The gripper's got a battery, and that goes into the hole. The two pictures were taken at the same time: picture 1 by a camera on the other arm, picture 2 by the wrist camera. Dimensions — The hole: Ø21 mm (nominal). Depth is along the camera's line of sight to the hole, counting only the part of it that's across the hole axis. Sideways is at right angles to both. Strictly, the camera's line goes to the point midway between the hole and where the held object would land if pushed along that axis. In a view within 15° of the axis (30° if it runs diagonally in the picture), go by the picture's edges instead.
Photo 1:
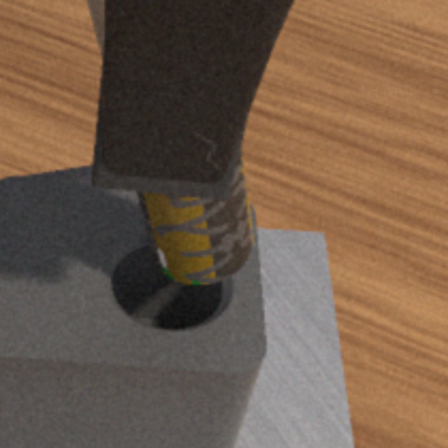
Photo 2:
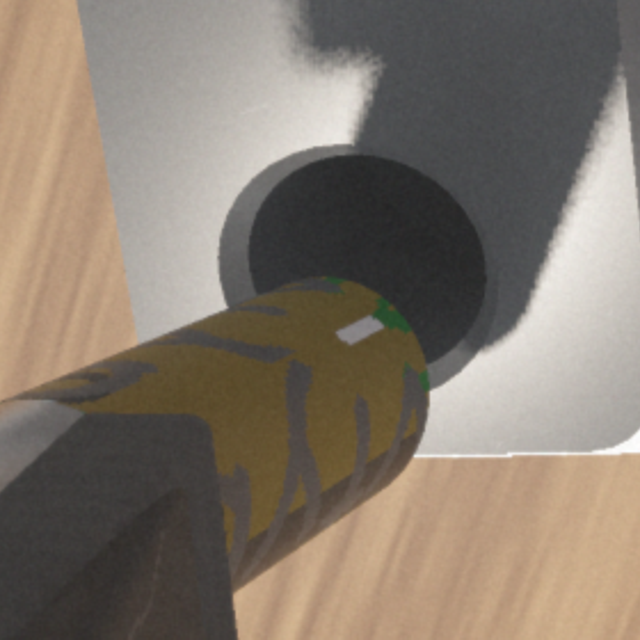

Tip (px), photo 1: (202, 244)
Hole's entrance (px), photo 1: (168, 279)
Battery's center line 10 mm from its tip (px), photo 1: (195, 210)
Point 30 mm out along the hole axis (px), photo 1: (190, 162)
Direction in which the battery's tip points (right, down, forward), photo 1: [0.22, 0.55, 0.81]
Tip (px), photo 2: (326, 390)
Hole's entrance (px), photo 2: (358, 276)
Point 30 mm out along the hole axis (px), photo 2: (152, 502)
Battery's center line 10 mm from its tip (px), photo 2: (246, 434)
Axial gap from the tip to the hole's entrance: 9.2 mm
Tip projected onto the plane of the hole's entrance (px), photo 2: (377, 329)
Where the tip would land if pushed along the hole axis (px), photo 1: (195, 277)
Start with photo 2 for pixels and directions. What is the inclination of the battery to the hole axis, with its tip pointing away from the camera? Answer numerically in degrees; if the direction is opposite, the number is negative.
7
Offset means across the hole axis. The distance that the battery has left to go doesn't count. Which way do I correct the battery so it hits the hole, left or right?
left
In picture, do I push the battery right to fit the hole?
No
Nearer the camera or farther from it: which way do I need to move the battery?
Nearer the camera.
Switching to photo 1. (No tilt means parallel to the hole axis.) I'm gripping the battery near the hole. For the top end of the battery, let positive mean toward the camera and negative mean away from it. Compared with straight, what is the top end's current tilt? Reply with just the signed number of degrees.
9
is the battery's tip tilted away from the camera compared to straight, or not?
yes
